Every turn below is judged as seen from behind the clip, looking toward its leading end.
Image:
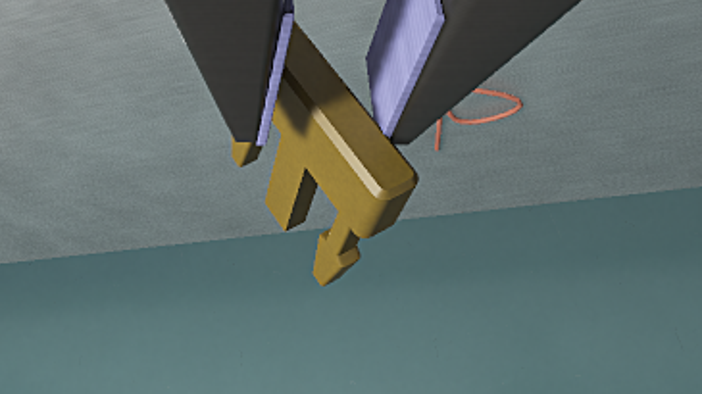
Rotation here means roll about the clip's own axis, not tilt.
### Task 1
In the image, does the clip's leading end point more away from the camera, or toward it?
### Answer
away
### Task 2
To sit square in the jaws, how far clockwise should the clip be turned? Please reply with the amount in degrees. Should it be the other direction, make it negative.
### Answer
29.7
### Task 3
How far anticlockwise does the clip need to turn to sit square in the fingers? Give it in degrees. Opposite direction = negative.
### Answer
-29.7
